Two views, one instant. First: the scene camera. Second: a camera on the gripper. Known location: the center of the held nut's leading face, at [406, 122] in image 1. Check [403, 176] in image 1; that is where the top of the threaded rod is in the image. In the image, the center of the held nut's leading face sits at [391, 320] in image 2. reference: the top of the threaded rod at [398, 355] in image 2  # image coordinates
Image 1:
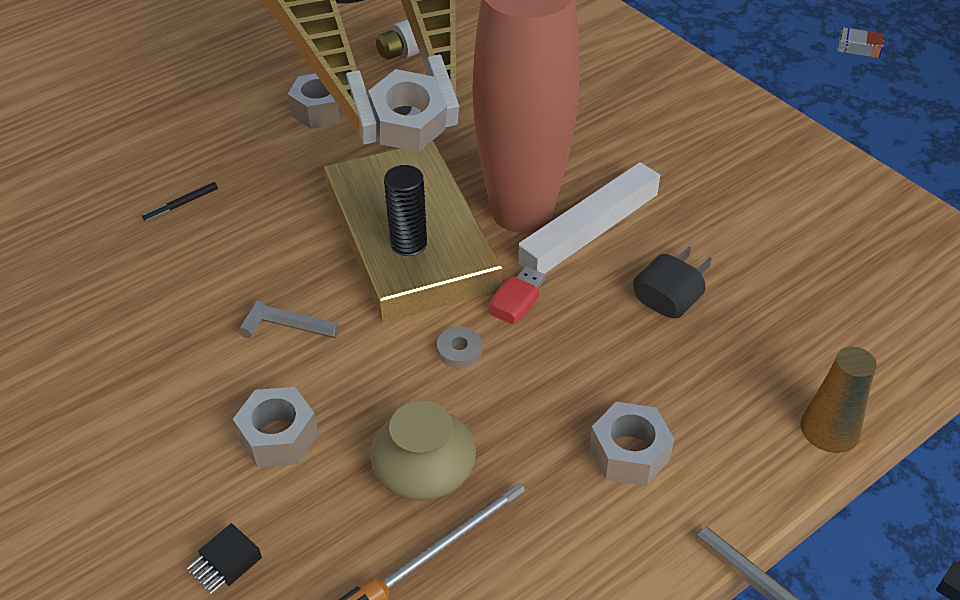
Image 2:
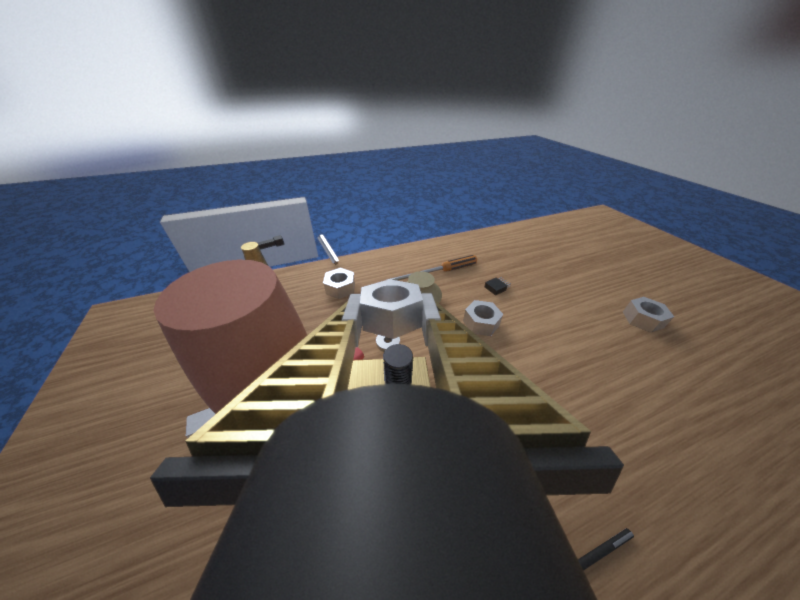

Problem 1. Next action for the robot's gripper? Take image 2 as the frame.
Swing the held nut's back end 13° toward the viewer, pivoting on its lower end. Move the held nut 4 mm to the right. Then slide it straight on.
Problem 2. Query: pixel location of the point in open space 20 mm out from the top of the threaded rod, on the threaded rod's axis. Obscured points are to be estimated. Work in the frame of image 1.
[401, 144]
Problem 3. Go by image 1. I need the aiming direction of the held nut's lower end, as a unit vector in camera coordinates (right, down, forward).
[-0.08, 0.51, 0.86]
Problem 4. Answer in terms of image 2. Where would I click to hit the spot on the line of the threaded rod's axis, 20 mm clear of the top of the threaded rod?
[398, 334]
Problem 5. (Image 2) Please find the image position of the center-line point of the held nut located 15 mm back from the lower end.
[390, 296]
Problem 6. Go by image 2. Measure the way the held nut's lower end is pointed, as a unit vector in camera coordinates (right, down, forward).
[0.02, 0.88, 0.47]
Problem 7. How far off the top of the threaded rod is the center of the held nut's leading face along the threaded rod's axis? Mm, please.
32 mm
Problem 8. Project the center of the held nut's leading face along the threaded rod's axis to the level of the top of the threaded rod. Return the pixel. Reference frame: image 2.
[392, 355]
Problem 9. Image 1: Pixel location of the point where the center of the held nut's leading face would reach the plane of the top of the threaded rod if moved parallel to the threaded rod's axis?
[410, 174]
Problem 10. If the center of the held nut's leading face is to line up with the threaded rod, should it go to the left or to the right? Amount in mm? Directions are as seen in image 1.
left, 4 mm
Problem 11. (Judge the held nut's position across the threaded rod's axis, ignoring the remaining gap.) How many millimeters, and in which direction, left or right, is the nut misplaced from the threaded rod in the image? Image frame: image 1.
4 mm, right
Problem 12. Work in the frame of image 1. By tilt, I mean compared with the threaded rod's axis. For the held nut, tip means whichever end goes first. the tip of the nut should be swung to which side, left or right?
right
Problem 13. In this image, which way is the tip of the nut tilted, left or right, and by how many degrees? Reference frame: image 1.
Left, 4 degrees
